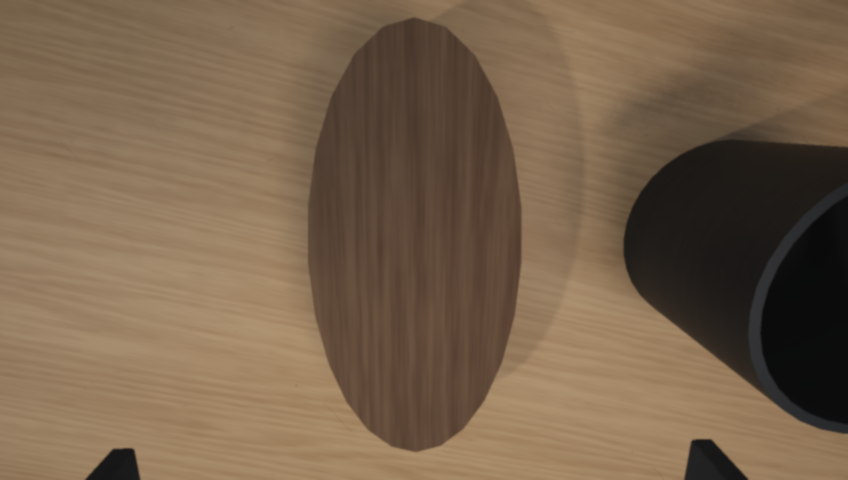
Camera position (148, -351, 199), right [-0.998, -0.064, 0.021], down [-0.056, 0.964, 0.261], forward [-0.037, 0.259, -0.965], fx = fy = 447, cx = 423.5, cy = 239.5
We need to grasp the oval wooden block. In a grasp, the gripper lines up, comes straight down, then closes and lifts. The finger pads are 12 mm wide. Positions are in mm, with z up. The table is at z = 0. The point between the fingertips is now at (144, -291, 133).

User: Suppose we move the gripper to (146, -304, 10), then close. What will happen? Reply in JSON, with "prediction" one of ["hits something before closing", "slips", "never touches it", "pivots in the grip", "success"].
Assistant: {"prediction": "success"}

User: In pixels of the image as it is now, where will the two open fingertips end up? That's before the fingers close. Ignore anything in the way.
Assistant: (300, 232) and (523, 231)
